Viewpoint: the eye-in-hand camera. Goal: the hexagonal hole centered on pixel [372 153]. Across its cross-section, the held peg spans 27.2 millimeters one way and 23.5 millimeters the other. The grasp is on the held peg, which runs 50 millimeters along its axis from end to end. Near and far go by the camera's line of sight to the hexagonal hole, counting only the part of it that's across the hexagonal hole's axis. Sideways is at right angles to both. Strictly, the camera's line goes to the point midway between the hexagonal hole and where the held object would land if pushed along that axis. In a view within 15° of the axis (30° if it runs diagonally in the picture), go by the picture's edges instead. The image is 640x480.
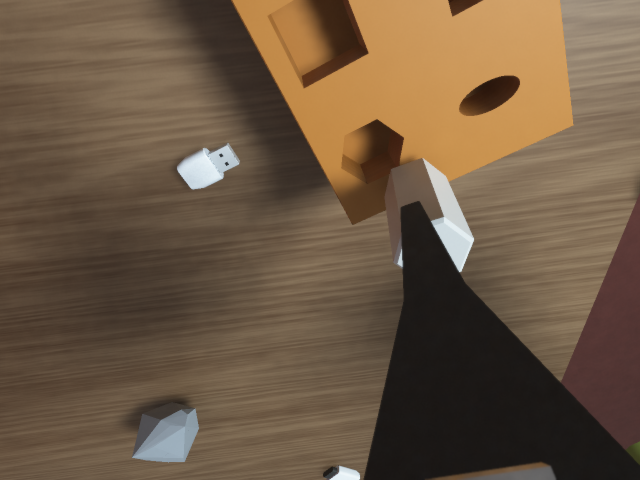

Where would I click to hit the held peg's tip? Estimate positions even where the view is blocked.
(414,185)

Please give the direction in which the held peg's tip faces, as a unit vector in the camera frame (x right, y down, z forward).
[0.07, -0.56, 0.82]

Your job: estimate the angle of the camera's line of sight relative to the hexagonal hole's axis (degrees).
25

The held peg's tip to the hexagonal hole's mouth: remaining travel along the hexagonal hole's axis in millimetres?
3 mm

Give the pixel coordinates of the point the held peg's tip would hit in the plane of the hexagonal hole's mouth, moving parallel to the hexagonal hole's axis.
(412,182)

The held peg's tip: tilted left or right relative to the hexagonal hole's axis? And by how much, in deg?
7 degrees right

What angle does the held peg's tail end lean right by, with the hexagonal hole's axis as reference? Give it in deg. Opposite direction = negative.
-7

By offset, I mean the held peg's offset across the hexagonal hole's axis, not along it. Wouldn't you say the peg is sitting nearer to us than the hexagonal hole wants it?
No

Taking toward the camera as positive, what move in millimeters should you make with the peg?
22 mm

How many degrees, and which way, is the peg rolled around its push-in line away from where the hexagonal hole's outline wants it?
3° clockwise.

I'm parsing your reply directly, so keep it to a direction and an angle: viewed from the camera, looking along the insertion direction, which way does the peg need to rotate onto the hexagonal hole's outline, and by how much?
counterclockwise 3°
